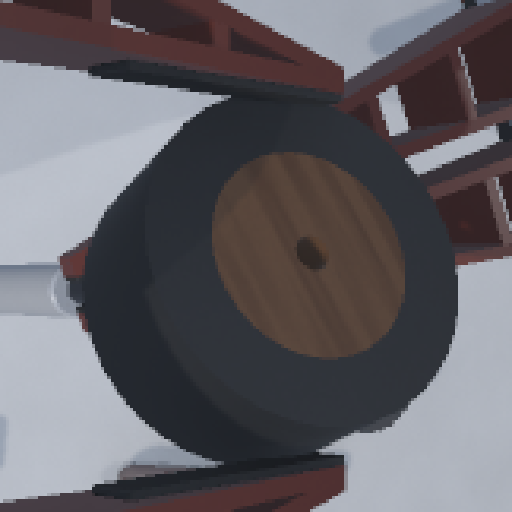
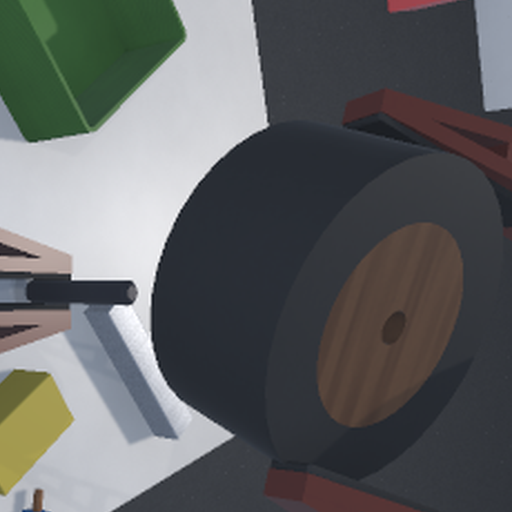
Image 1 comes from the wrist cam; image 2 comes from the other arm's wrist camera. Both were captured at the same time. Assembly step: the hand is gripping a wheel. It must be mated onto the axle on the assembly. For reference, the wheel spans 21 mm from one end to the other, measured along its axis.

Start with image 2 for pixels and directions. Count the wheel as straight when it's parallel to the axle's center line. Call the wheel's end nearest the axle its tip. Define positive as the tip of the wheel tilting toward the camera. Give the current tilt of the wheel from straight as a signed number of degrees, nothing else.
-7
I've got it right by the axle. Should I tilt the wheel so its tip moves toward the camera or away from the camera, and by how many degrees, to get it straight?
Tip toward the camera, 7°
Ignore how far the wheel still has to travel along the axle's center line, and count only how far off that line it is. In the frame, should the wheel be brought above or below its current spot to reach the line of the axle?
Below
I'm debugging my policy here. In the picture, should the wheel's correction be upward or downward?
Downward
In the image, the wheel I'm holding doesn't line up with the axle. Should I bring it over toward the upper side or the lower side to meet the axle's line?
lower
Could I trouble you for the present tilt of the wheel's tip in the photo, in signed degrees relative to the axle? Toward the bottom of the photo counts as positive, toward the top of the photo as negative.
-19°
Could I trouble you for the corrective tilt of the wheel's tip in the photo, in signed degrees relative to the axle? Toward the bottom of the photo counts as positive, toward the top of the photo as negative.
+19°
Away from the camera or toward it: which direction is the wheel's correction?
Away from the camera.
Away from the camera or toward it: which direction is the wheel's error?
Toward the camera.
